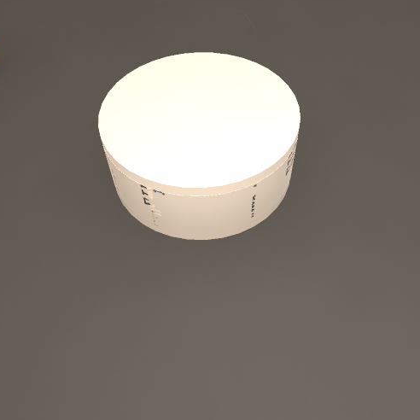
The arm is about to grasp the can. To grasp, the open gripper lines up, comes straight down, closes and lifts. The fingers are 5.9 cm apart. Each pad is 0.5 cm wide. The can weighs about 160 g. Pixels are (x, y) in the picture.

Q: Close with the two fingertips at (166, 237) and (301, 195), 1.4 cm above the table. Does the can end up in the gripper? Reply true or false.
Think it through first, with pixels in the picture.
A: Way in: clear.
The fingers overlap it by 2.1 cm from their tips.
They only catch its edge, so the first finger pushes it aside.
Answer: false
